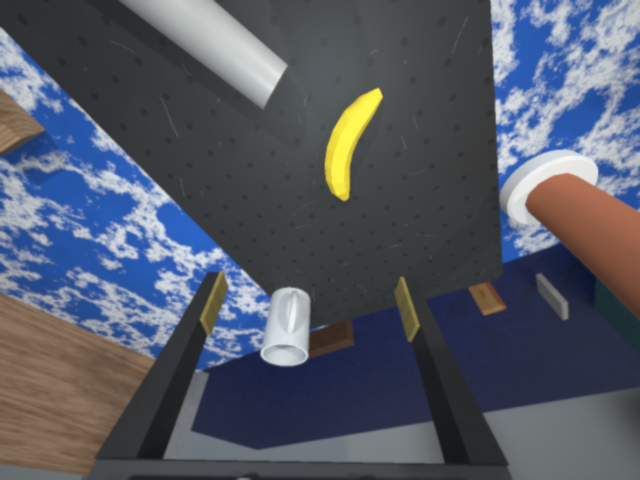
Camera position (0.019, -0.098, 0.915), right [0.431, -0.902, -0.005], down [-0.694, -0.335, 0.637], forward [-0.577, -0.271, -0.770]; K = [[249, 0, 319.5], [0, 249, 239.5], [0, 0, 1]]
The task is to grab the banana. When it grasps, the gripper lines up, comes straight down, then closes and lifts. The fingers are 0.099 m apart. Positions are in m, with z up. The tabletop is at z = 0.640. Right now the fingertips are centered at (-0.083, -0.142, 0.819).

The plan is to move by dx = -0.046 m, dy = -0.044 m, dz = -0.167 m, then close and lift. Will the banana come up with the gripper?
No

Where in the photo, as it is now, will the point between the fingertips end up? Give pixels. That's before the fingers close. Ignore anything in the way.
(333, 211)

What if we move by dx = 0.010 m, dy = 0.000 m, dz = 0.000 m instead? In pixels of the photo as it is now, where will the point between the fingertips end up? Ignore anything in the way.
(320, 271)

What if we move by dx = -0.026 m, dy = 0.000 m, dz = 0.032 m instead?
(290, 356)
